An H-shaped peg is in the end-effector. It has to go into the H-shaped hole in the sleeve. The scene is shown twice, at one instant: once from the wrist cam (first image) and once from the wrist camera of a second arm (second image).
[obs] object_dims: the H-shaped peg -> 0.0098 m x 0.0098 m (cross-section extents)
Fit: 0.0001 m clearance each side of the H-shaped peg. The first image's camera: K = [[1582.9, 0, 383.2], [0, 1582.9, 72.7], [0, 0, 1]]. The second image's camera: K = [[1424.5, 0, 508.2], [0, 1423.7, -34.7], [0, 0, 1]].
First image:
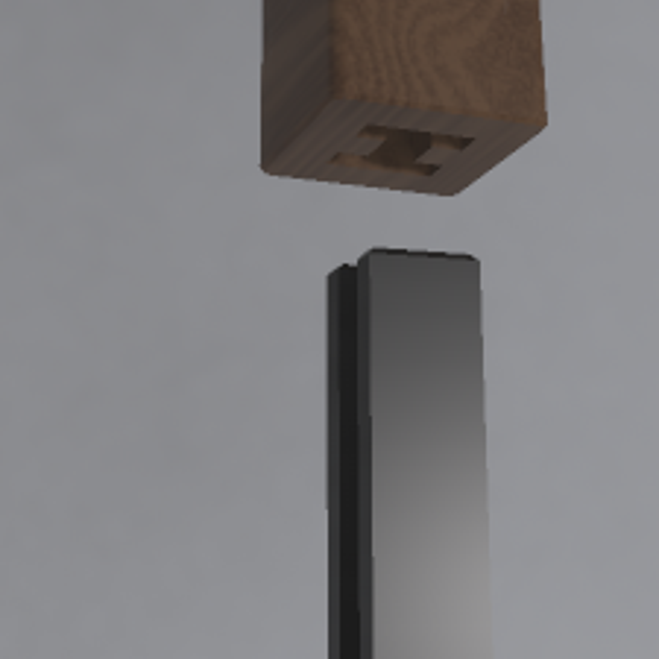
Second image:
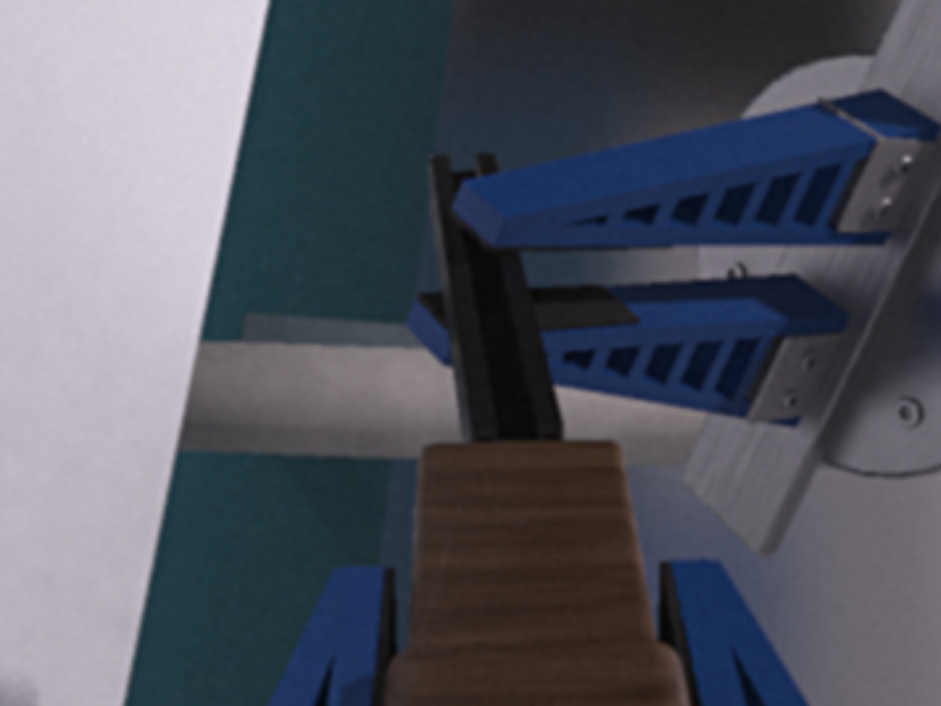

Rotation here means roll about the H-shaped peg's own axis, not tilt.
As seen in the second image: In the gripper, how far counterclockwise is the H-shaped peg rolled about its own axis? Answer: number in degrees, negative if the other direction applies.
21

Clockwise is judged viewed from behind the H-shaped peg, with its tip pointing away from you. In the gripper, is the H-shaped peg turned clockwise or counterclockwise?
clockwise

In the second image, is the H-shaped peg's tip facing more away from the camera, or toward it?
toward

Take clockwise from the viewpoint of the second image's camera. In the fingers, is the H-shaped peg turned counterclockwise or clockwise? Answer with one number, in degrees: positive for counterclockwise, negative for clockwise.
21

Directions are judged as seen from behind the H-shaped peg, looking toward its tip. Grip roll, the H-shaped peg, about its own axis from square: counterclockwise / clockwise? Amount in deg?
21° clockwise
